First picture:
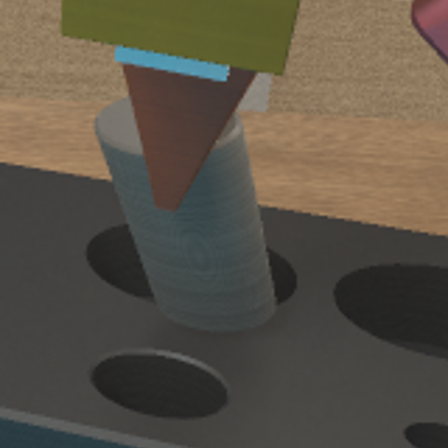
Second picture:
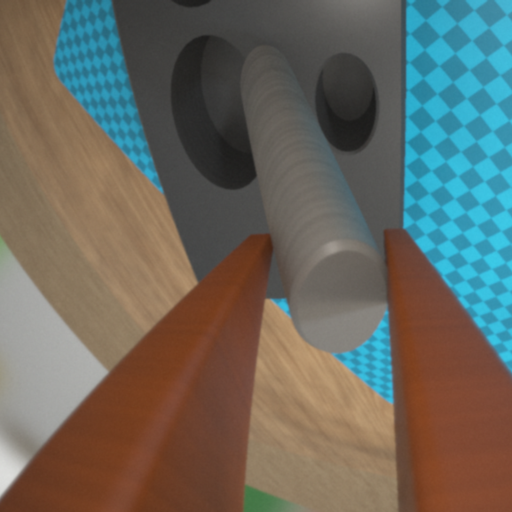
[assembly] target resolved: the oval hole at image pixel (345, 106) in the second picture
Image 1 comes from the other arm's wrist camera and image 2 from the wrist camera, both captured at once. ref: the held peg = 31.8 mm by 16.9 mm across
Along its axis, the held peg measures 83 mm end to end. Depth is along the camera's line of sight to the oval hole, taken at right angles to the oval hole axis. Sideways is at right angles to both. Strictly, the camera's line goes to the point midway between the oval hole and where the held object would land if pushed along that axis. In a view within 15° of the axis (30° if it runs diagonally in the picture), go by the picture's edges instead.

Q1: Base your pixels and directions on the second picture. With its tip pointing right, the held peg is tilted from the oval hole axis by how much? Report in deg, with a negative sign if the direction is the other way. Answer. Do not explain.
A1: -20
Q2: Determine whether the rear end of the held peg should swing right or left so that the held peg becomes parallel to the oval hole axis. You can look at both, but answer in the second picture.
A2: left
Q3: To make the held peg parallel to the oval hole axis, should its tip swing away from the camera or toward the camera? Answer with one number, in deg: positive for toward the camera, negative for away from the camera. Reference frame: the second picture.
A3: -2
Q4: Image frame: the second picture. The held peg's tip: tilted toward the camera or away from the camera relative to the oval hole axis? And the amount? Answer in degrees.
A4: toward, 2°
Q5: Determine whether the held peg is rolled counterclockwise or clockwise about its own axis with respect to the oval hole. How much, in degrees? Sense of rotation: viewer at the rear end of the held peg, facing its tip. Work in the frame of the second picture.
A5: 0°
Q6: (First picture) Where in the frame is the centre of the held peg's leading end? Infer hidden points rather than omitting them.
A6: (215, 304)
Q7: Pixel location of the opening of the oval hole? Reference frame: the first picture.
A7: (159, 382)
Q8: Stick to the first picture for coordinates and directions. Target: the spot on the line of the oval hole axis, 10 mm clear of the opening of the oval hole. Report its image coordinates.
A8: (161, 357)
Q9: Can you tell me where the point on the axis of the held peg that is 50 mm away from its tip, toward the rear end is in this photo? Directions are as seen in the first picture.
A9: (188, 204)
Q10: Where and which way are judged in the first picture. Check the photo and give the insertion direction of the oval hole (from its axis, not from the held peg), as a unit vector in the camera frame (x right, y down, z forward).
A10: [0.04, 0.72, 0.70]
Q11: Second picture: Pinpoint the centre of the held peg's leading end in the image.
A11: (268, 90)
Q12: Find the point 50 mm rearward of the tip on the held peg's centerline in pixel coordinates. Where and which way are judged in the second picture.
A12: (300, 186)
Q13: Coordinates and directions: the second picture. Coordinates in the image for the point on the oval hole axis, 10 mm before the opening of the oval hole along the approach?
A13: (344, 116)
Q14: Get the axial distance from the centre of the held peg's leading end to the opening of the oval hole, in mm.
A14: 8.6 mm
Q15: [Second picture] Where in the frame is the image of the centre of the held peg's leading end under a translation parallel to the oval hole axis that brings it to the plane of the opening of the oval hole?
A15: (273, 83)
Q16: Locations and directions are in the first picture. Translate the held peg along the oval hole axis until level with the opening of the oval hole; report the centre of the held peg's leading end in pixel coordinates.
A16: (212, 326)
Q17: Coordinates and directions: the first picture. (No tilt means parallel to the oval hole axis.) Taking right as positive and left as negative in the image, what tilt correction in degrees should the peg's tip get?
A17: -11°
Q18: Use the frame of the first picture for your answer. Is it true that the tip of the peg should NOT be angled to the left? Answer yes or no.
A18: no
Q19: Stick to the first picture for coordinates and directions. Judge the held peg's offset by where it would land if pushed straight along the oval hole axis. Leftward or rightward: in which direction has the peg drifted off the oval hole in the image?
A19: Rightward
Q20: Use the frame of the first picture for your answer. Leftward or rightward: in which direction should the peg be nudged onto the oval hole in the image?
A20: Leftward
